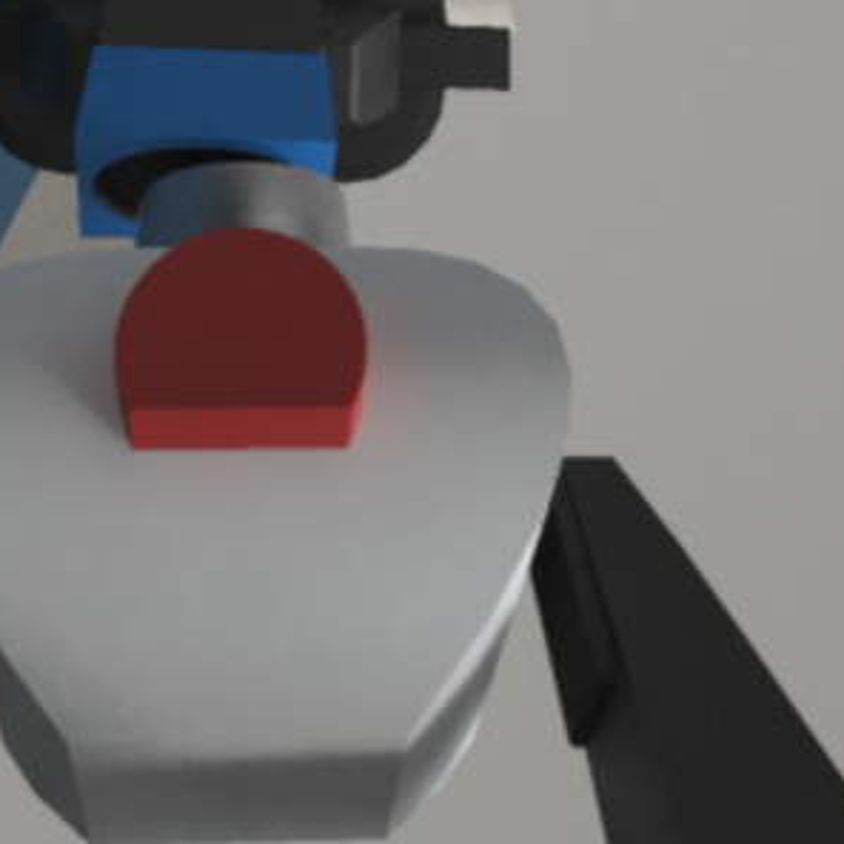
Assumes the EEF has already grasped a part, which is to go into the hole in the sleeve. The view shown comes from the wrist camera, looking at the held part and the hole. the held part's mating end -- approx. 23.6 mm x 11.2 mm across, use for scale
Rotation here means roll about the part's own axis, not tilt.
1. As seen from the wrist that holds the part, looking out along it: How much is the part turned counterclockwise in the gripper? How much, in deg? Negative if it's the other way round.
0.0

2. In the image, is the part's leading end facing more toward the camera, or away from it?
away

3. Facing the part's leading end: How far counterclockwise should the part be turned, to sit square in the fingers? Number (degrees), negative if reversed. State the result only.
0.0

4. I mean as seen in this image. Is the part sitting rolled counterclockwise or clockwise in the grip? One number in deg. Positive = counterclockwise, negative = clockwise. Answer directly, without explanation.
0.0
